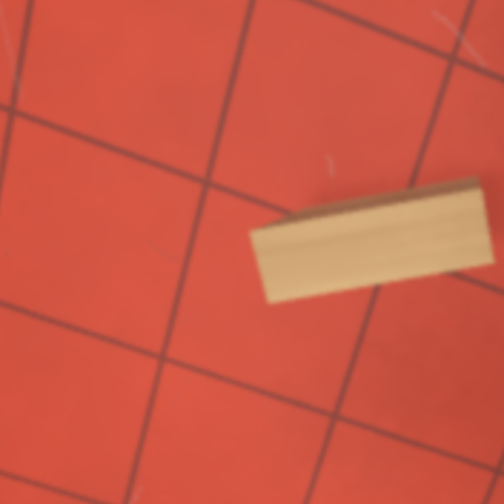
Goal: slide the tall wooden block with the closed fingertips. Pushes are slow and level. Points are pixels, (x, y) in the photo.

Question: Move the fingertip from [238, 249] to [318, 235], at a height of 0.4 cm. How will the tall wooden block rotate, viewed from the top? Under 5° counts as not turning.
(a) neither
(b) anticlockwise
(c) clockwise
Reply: a
